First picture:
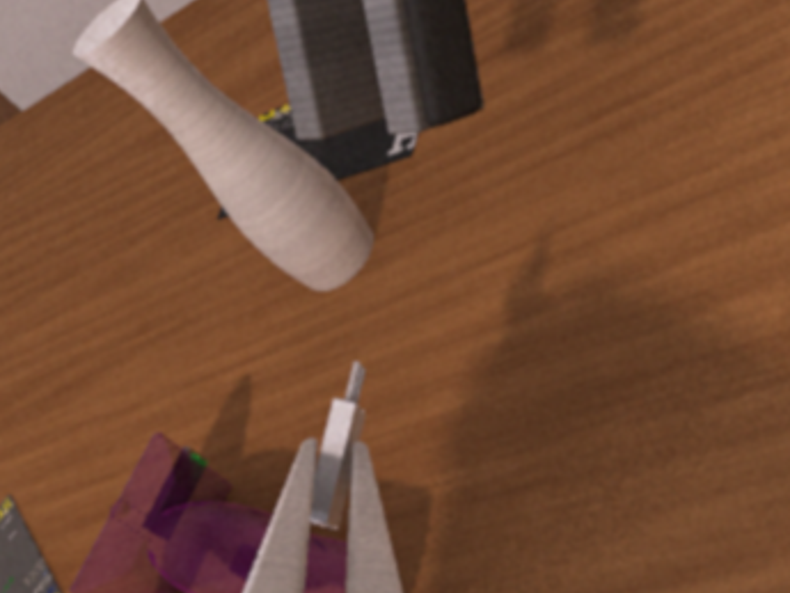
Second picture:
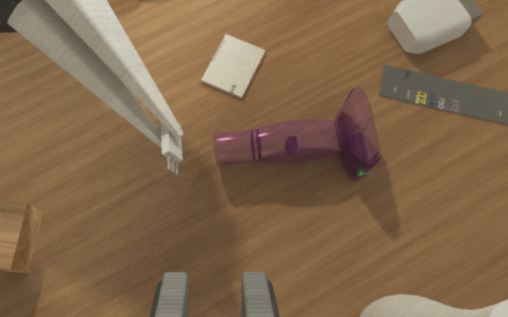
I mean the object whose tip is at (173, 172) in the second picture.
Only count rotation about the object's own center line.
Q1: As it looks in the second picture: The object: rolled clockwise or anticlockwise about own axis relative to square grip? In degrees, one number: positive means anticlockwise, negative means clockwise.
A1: -14
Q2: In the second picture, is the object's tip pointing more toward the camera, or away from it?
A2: Toward
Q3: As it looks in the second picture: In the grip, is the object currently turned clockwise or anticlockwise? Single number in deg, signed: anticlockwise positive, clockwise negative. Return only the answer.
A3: -14
